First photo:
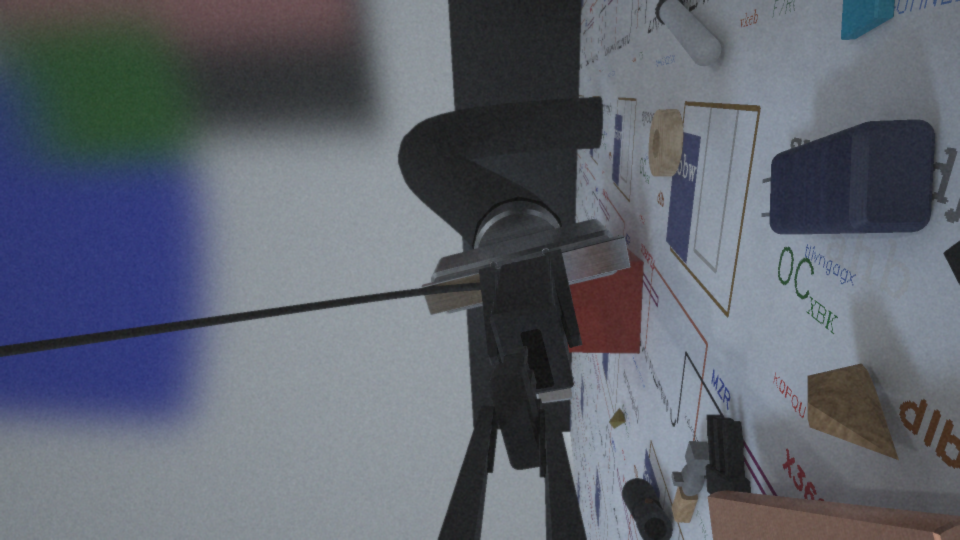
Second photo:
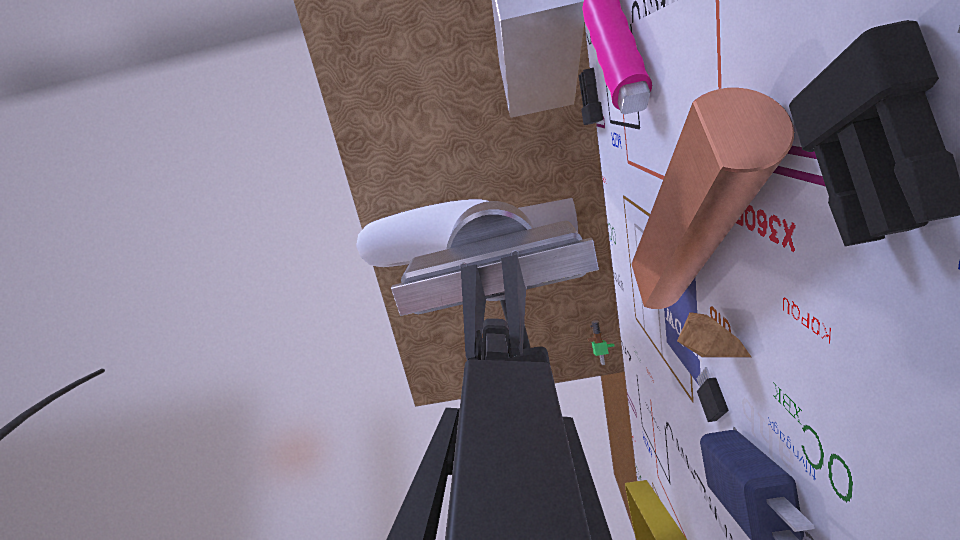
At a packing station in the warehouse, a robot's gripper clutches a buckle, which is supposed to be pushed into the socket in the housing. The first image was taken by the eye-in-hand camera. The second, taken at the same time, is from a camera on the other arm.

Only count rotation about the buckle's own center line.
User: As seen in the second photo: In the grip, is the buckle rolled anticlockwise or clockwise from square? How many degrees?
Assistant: Clockwise, 17°

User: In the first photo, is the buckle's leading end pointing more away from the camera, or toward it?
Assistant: Away
